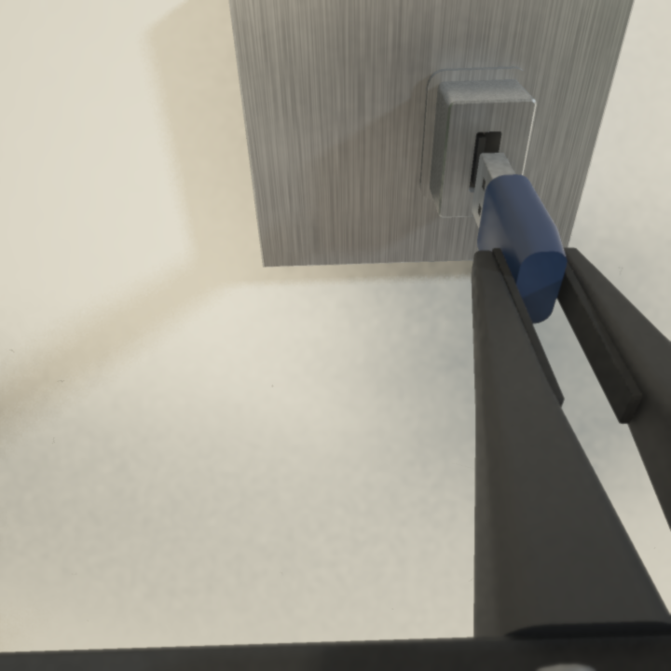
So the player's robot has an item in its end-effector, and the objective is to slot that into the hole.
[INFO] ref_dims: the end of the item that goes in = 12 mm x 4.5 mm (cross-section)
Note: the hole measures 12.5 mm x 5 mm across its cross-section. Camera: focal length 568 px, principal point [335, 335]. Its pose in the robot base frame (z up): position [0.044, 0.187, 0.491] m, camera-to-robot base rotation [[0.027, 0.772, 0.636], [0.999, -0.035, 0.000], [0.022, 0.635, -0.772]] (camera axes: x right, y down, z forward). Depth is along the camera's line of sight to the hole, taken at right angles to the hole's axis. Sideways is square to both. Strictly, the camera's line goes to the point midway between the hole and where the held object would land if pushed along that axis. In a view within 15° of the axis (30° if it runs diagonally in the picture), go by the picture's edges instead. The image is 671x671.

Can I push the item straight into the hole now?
No. Swing the item's back end 2° toward the viewer, pivoting on its tip. Shift the item 1.4 mm to the right and 0.5 mm toward the viewer. Then push it straight in.

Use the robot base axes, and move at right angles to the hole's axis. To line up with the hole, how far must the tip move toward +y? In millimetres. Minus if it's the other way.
0.9

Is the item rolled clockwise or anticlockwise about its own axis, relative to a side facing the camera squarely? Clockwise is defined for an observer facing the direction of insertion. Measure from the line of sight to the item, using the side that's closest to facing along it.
clockwise

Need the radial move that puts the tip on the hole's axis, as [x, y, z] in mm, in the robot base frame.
[-1.2, 0.9, 0.0]

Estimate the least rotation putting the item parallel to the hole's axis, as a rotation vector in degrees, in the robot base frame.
[0, -3, 0]
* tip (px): [487, 182]
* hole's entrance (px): [484, 162]
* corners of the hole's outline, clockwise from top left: [476, 132], [502, 131], [492, 191], [468, 192]
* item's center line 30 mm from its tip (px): [530, 274]
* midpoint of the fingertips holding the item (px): [522, 259]
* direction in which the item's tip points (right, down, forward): [-0.02, -0.67, 0.74]
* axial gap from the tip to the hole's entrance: 6.5 mm
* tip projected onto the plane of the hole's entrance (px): [479, 168]
